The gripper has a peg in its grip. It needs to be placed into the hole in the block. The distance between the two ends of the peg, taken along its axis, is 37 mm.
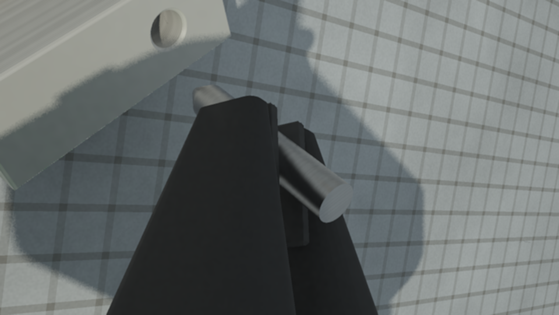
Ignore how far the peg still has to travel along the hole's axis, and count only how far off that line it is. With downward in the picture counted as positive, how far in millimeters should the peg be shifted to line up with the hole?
-7.7 mm
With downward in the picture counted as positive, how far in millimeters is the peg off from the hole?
+7.7 mm
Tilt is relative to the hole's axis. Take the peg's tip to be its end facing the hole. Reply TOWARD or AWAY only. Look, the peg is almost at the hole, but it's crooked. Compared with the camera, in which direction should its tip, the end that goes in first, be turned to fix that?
TOWARD
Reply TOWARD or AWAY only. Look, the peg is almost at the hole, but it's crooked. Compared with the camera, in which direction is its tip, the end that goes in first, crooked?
AWAY
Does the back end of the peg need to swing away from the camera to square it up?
Yes
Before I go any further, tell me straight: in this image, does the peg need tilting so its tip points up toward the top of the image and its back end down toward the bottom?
No
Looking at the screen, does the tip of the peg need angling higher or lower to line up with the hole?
Lower
